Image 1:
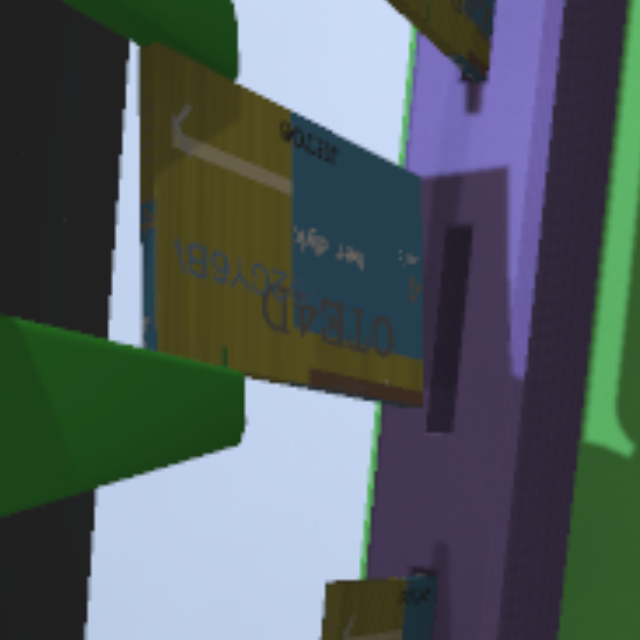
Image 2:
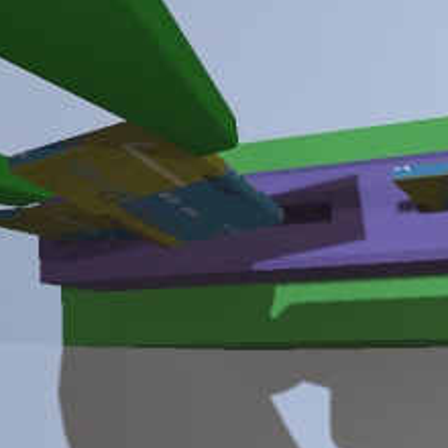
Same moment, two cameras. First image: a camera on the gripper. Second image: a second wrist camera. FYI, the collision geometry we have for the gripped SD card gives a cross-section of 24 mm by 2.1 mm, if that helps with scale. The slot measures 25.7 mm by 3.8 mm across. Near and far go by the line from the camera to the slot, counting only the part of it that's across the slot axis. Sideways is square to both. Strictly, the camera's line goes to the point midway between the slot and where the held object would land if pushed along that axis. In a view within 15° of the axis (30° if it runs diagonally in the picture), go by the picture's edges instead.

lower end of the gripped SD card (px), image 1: (416, 294)
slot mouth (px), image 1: (447, 329)
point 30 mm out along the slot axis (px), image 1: (296, 269)
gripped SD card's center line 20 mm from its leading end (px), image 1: (268, 242)
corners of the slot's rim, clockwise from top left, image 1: (444, 225), (471, 226), (450, 434), (424, 431)
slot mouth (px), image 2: (271, 215)
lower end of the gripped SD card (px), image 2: (222, 230)
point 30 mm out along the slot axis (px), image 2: (180, 174)
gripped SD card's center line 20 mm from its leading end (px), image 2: (145, 181)
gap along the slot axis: 0.0188 m
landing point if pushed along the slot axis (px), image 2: (273, 248)
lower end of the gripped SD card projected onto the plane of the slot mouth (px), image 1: (495, 329)
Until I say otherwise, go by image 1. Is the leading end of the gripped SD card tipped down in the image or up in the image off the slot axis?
up
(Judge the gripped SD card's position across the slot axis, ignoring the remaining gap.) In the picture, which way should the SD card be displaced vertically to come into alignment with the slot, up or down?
Down
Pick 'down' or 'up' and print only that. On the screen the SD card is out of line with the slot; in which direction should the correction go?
down
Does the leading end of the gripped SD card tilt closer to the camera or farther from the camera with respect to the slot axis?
closer
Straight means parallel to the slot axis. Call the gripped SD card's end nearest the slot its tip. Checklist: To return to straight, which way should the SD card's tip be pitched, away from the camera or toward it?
The tip should be pitched 9° away from the camera.
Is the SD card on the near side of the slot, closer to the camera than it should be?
Yes
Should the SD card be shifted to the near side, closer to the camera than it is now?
No
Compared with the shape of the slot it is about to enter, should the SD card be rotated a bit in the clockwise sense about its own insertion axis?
Yes
